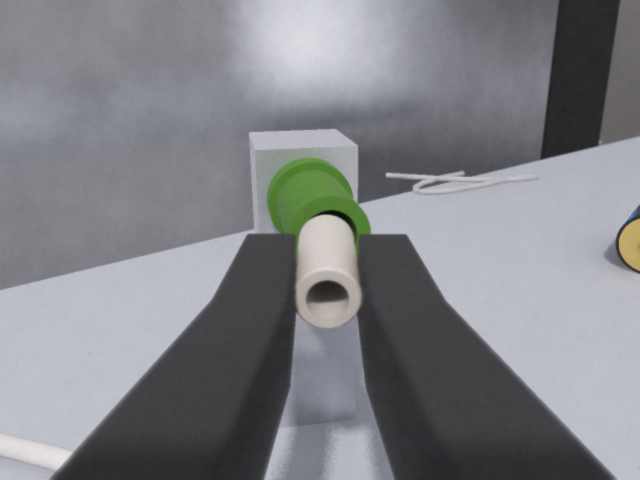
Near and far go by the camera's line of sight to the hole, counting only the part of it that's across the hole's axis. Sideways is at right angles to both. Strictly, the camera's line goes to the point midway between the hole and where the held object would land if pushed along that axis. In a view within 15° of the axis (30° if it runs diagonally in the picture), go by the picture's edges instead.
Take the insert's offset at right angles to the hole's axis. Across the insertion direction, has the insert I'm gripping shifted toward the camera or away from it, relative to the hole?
It has shifted toward the camera.

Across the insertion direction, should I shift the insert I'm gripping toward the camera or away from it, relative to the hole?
I should shift it away from the camera.

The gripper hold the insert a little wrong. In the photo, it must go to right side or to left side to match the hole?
Right side

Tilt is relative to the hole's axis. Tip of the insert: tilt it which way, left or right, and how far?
10° to the left

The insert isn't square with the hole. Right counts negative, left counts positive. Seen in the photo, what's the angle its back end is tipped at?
10°
